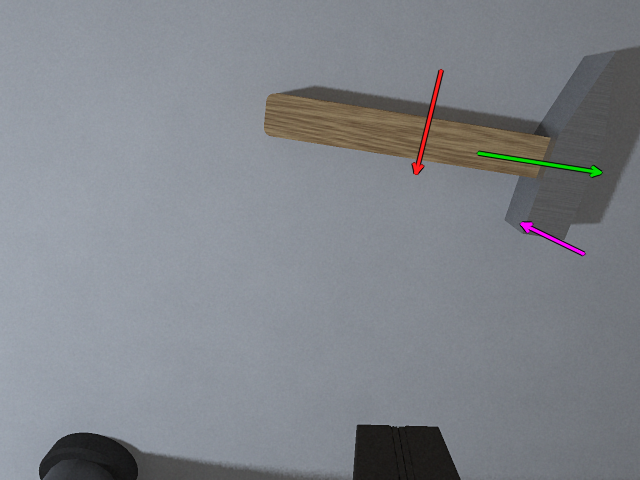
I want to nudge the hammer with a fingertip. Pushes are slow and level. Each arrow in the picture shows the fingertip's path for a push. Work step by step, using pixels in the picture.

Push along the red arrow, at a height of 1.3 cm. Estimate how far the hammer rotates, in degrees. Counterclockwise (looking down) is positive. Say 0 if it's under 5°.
Center of mass: (542, 163)
Path: (441, 70) to (416, 172)
Looking along the push, its line passes 8.1 cm right of the center of mass.
Pushing on the right turns it counterclockwise.
Answer: 27
